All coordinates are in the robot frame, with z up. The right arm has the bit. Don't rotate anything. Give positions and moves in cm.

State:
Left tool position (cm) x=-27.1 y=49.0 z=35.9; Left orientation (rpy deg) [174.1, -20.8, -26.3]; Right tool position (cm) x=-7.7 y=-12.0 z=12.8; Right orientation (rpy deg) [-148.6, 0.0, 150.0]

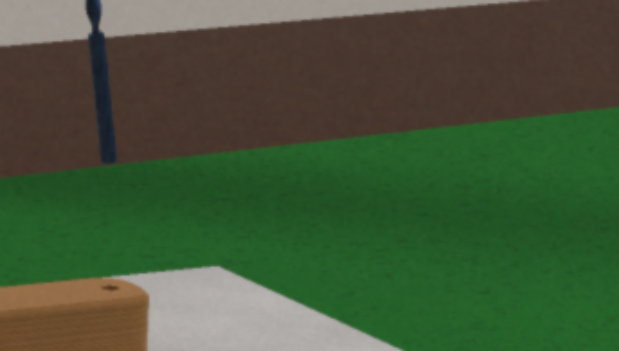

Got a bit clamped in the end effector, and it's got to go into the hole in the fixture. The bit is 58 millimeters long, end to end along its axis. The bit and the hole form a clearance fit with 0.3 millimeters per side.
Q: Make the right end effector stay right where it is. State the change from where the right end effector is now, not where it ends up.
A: x=0.0 y=0.0 z=0.0
